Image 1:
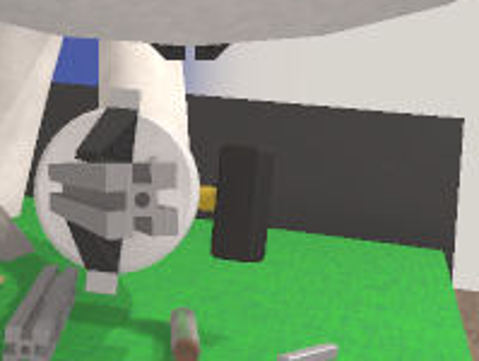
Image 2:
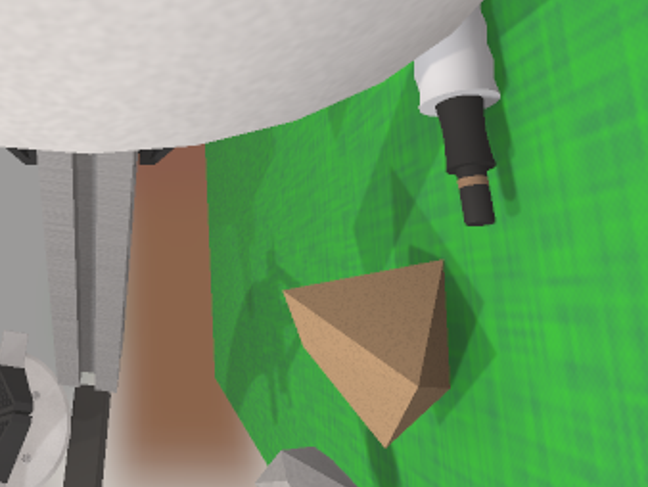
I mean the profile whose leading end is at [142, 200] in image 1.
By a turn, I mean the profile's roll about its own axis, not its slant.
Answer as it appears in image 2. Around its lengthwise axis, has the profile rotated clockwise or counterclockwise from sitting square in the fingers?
Clockwise
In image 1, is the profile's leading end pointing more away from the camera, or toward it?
Toward
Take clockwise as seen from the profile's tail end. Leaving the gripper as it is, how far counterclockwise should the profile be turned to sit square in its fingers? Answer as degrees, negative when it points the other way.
9
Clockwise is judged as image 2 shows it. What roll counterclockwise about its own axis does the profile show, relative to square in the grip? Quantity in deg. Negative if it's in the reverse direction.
-9
